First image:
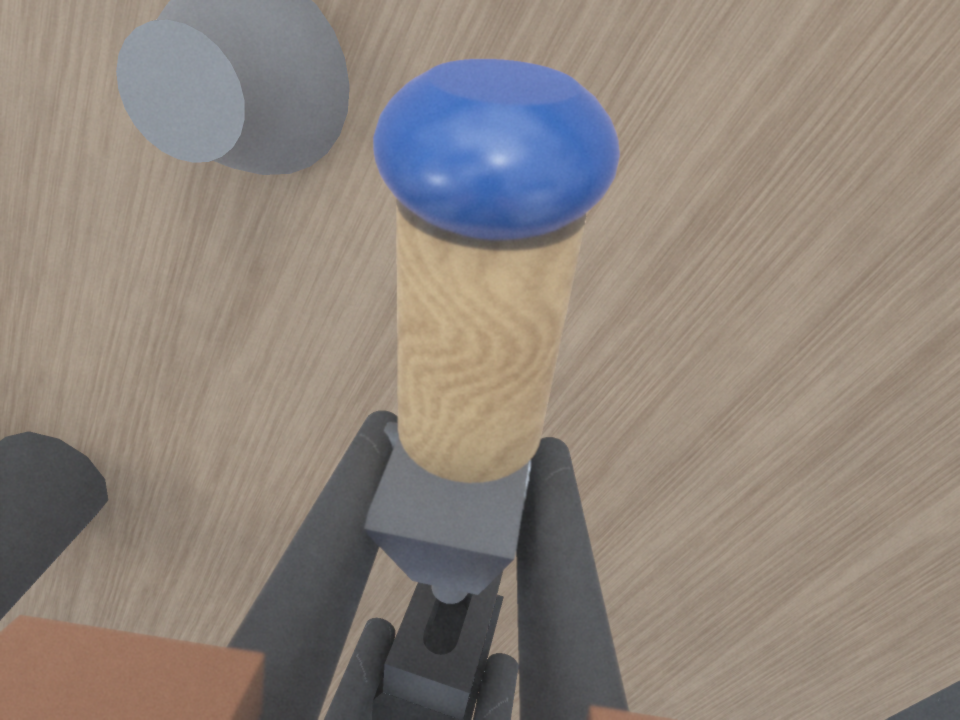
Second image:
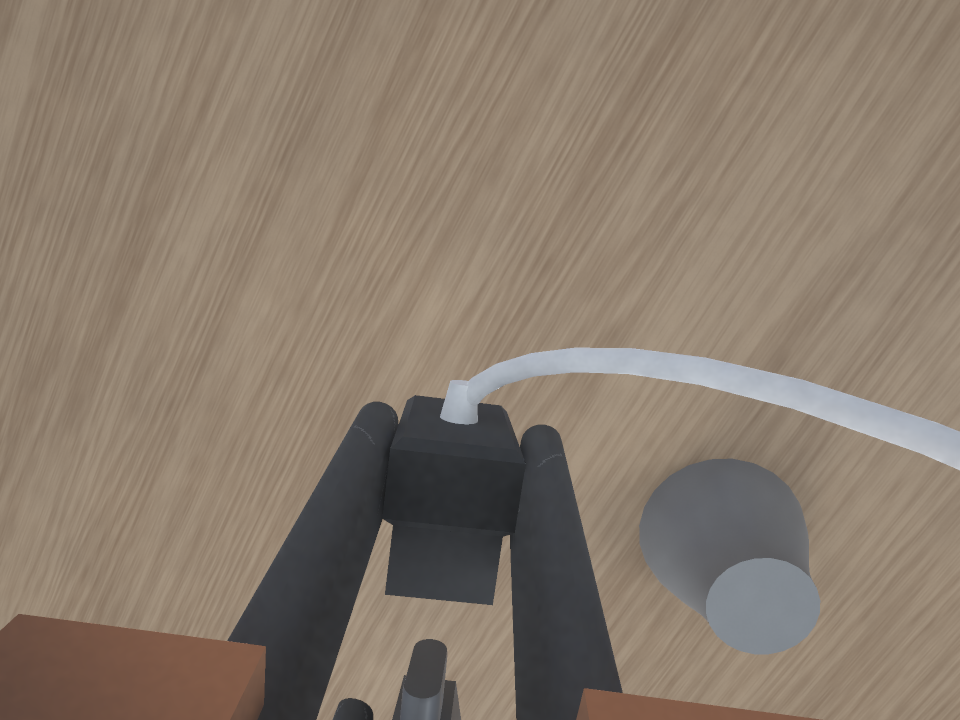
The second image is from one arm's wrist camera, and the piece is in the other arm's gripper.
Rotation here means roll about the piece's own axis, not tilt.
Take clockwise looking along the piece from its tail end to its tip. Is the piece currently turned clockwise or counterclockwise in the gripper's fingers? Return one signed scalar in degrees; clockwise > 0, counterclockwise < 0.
5

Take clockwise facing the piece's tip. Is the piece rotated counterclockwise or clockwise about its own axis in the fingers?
Counterclockwise

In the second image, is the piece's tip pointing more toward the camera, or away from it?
Toward

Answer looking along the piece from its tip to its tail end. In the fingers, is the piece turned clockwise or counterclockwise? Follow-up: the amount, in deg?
5° counterclockwise
